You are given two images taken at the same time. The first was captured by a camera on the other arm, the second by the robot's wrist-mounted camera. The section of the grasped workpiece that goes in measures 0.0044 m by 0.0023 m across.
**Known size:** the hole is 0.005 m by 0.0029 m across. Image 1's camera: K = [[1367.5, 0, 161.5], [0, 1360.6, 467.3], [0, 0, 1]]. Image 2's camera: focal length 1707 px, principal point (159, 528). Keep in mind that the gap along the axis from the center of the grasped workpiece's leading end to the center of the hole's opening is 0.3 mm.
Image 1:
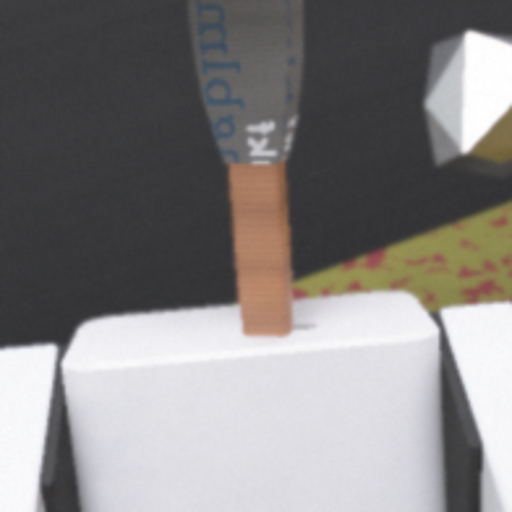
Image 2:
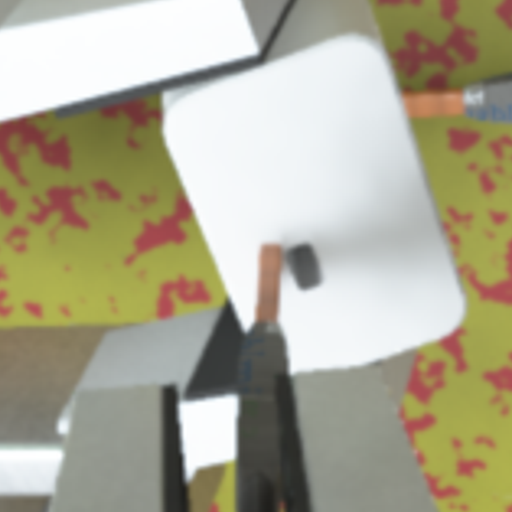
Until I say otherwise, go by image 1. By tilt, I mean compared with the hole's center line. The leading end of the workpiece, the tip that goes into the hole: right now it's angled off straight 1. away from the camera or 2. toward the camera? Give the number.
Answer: 1
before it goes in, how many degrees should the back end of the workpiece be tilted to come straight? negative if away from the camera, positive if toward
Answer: -6°
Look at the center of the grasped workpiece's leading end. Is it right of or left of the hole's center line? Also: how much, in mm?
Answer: left, 2 mm
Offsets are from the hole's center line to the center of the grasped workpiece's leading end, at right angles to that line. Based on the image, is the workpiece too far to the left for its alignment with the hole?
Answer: Yes
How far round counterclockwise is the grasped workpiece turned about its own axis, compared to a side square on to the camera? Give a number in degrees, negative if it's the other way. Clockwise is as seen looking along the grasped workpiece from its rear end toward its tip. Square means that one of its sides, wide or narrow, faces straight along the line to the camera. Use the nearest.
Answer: -20
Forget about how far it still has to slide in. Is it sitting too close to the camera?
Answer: Yes
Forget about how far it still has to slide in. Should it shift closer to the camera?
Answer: No
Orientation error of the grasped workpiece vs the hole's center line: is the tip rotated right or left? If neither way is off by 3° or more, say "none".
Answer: none
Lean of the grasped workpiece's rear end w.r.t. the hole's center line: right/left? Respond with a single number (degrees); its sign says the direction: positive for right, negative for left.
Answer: 1
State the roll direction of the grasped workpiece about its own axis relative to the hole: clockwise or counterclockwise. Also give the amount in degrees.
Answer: clockwise, 21°
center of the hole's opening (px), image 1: (288, 327)
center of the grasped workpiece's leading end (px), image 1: (268, 332)
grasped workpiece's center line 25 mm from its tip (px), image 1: (248, 39)
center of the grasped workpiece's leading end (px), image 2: (269, 262)
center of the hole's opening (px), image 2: (304, 267)
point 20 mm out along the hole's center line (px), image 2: (323, 368)
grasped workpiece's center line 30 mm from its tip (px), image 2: (261, 437)
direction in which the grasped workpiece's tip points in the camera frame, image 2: [0.08, -0.61, 0.79]
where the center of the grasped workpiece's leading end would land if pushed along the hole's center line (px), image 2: (269, 260)
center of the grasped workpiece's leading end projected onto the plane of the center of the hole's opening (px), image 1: (268, 336)
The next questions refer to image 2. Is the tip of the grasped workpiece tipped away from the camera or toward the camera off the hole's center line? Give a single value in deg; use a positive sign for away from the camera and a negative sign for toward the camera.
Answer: -2
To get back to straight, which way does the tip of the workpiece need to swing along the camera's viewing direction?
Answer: Away from the camera
